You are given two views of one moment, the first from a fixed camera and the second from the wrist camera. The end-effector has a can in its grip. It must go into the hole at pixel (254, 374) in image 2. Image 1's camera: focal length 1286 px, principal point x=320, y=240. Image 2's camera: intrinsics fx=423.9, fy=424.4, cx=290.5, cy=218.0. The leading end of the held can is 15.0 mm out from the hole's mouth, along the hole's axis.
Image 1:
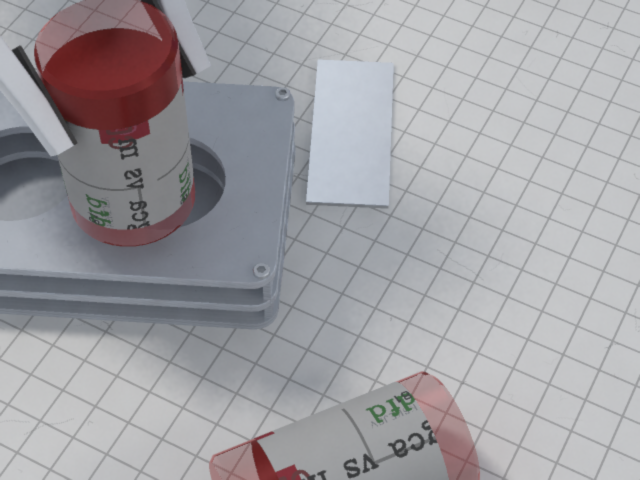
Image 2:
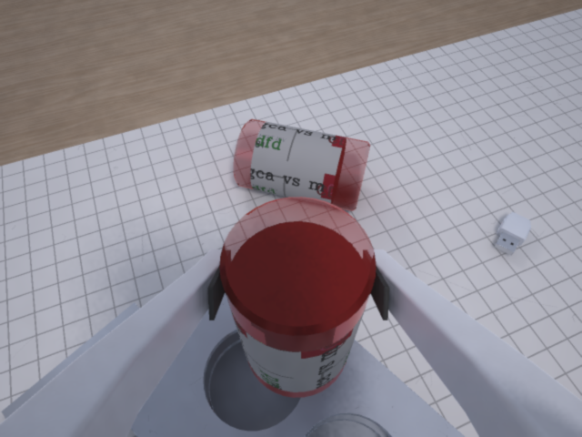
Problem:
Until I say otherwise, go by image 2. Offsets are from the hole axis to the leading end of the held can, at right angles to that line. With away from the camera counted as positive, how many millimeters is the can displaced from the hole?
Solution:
7.7 mm
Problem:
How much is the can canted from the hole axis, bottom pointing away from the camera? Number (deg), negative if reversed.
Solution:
0.0
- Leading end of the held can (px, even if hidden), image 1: x=133, y=199
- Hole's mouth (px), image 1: x=164, y=180
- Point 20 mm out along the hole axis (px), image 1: x=159, y=149
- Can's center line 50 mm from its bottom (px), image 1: x=118, y=114
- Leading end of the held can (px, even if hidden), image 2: x=296, y=344
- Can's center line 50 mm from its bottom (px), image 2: x=297, y=302
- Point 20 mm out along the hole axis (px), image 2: x=251, y=363
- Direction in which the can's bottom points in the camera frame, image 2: [0.01, 0.56, 0.83]
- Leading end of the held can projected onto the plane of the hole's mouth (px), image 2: x=296, y=353
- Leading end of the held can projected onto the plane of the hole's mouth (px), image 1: x=137, y=222
